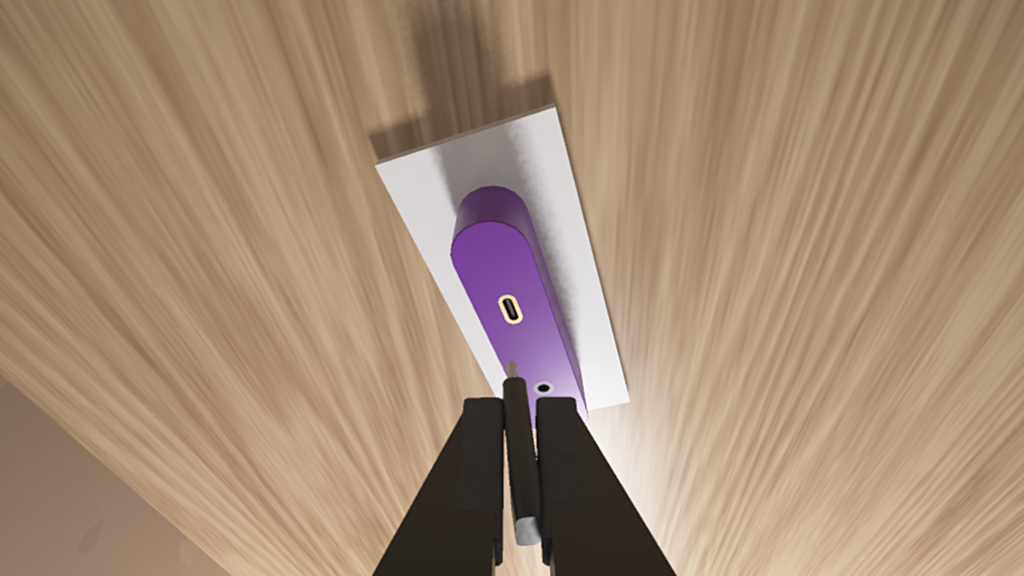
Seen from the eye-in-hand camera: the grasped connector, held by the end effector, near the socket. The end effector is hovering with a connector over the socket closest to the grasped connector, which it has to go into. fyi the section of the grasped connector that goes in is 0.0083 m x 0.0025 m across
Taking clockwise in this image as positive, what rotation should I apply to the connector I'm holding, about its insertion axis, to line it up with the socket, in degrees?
-17°
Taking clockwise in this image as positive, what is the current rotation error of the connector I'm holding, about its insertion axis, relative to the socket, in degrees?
+17°
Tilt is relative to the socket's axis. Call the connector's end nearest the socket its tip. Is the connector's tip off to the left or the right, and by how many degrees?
The left, 5°
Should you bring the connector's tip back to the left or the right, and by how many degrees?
The right, 5°
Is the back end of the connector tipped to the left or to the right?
right
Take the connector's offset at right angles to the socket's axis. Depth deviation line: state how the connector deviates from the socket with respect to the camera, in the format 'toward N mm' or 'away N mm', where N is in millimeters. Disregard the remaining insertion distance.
away 1.0 mm
